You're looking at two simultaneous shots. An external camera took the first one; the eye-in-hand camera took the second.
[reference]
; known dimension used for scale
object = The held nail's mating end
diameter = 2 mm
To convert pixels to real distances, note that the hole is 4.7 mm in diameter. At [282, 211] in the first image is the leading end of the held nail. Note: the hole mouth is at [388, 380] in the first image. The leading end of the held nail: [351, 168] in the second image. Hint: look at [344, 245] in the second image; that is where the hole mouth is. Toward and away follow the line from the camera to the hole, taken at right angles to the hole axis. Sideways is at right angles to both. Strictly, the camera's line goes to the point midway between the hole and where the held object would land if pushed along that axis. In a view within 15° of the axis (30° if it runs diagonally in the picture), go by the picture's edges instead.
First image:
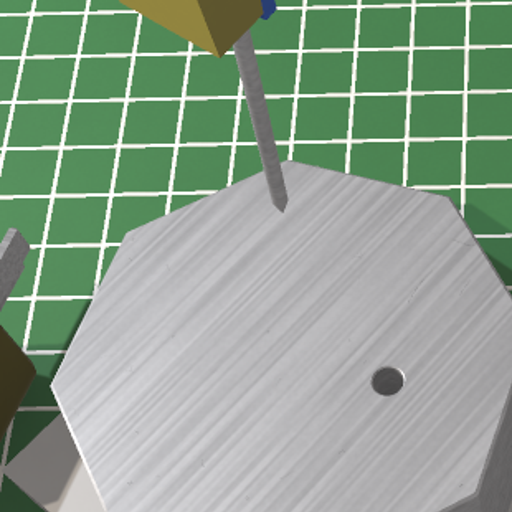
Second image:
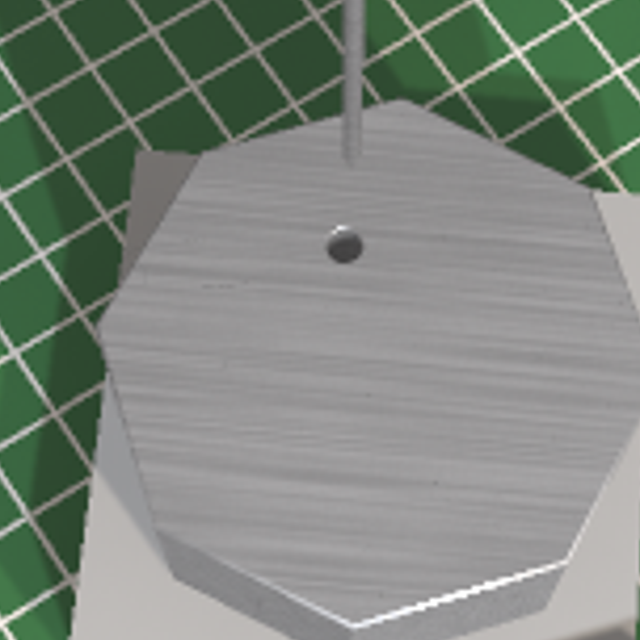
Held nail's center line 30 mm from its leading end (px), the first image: [249, 73]
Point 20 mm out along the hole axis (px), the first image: [366, 317]
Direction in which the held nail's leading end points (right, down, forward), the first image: [-0.10, 0.37, 0.93]
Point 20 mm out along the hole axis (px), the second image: [344, 179]
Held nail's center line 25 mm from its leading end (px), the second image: [353, 23]
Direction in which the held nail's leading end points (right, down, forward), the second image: [-0.04, 0.39, 0.92]
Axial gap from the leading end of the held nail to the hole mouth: 40 mm
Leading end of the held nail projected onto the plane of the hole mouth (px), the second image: [349, 305]
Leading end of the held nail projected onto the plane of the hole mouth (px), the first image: [340, 357]

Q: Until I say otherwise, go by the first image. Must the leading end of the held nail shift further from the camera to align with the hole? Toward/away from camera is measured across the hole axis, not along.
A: No

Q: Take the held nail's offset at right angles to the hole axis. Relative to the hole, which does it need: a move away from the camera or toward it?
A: toward

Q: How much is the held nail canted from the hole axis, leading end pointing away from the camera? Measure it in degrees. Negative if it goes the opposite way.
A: 6.3

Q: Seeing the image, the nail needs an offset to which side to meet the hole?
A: The right

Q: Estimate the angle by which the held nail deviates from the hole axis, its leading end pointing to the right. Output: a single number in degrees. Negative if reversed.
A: -4.2

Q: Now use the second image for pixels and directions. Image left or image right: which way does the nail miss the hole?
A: Image right

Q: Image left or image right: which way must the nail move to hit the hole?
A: Image left
